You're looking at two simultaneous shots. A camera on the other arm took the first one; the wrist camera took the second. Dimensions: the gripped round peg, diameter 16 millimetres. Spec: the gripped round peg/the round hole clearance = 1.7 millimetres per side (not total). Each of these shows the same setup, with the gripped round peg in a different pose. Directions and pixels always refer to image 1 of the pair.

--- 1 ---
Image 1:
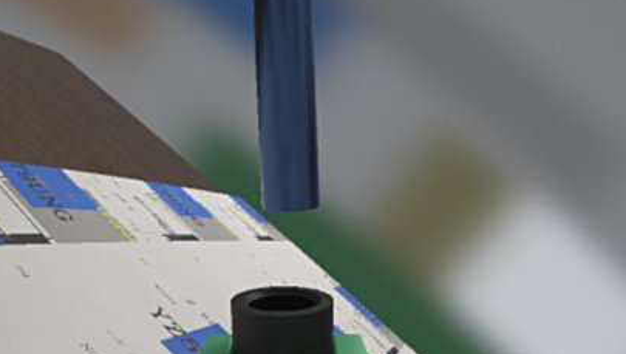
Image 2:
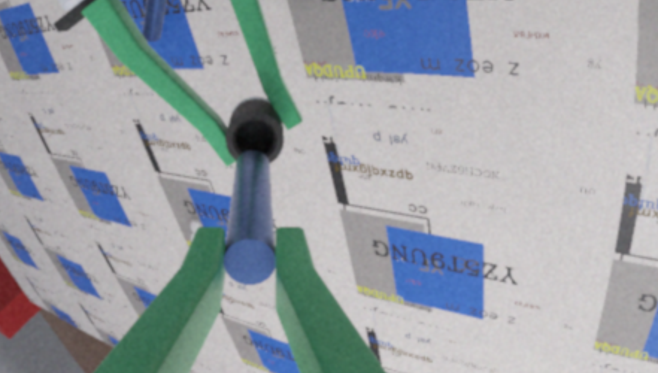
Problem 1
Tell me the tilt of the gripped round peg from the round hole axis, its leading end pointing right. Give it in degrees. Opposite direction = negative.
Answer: 2
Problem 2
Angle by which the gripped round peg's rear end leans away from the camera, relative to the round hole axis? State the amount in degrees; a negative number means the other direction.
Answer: -1
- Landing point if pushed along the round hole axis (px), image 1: [291, 295]
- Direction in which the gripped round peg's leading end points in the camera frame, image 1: [0.04, 0.94, 0.33]

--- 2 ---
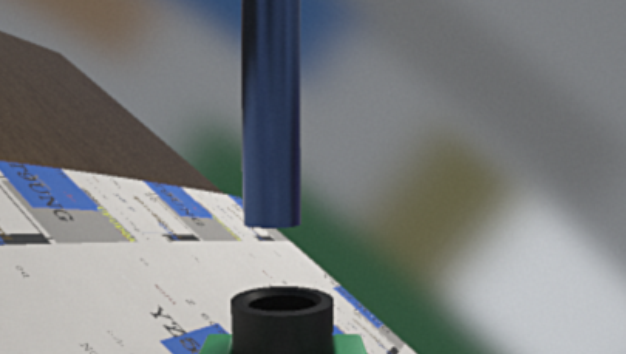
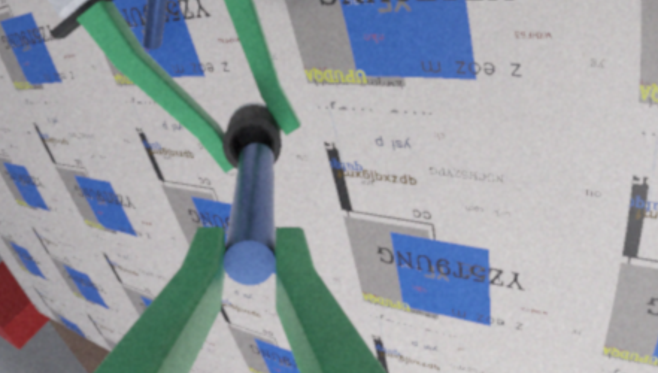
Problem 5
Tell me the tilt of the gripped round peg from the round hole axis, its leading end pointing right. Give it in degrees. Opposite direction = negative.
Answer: 0
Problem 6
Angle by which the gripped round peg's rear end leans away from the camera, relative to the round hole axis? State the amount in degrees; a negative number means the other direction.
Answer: 1
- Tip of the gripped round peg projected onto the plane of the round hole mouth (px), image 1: [273, 297]
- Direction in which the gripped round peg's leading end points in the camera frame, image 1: [0.00, 0.96, 0.29]

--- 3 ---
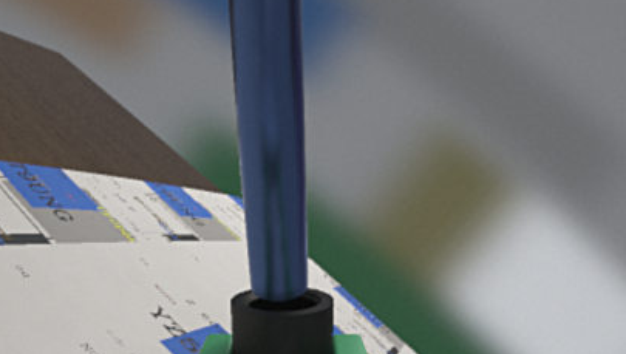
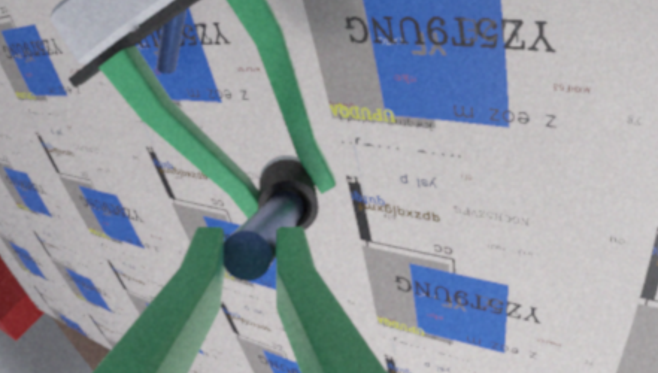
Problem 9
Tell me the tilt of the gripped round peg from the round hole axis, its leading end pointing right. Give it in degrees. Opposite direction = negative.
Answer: 2
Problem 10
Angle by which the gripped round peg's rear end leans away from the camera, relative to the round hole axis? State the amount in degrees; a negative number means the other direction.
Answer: -19
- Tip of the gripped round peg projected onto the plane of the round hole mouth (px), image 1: [279, 302]
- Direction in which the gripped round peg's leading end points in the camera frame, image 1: [0.02, 0.80, 0.60]
